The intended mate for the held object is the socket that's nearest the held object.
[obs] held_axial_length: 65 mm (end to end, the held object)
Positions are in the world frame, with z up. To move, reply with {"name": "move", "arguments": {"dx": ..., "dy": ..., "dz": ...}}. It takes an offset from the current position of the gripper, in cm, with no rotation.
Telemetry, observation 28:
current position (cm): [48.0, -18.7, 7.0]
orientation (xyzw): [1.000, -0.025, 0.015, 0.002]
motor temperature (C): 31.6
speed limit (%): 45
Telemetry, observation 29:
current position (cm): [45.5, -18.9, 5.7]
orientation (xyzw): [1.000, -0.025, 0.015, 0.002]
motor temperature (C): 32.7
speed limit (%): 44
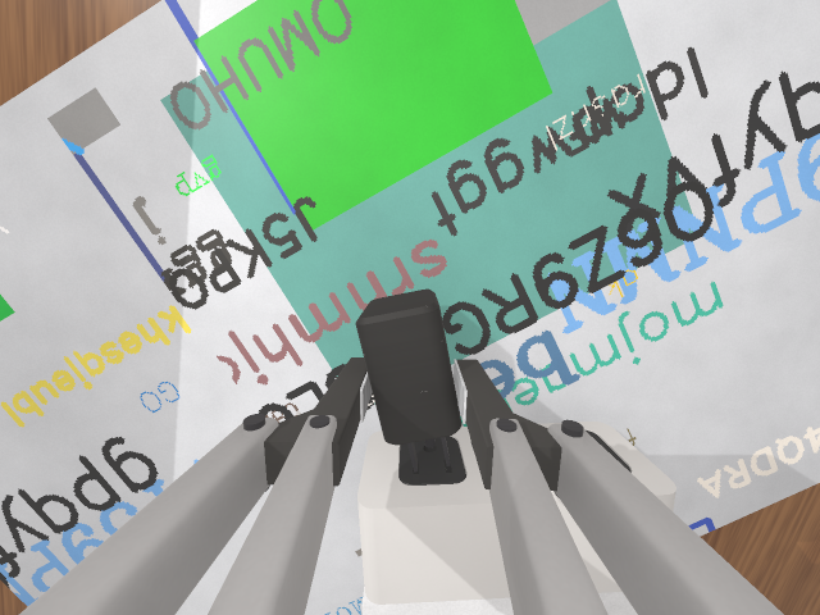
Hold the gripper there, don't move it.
{"name": "move", "arguments": {"dx": 0.0, "dy": 0.0, "dz": 0.0}}
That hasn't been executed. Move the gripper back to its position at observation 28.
{"name": "move", "arguments": {"dx": 2.5, "dy": 0.2, "dz": 1.3}}
